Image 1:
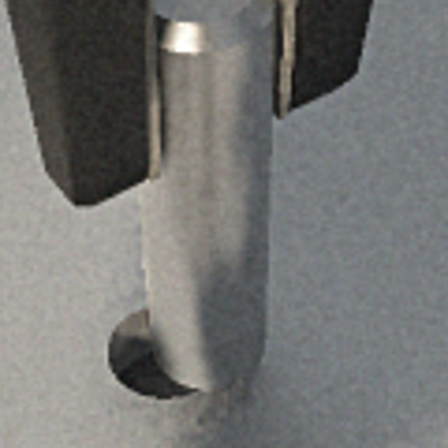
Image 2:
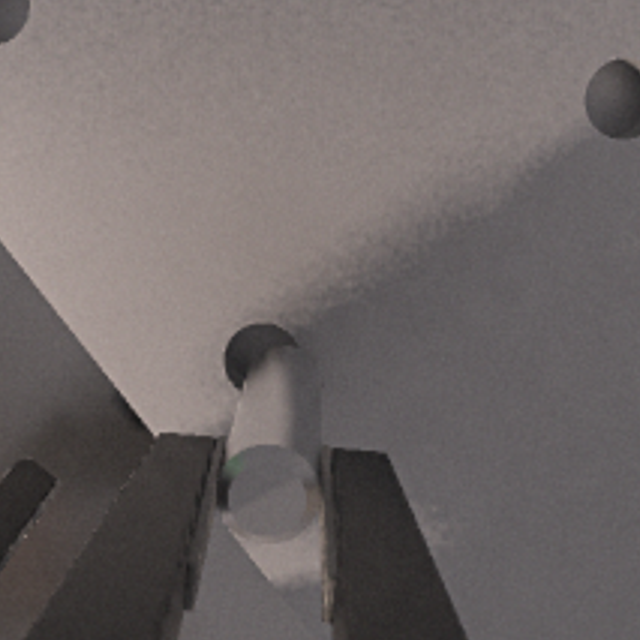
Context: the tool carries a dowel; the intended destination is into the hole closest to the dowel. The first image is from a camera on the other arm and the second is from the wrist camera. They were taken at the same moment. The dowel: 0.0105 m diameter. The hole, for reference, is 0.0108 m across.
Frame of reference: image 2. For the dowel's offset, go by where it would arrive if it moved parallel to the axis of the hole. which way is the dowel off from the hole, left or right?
right
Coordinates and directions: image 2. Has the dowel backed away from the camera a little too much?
Yes
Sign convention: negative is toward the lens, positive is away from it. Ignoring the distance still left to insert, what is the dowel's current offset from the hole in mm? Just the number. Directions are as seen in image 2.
2.3
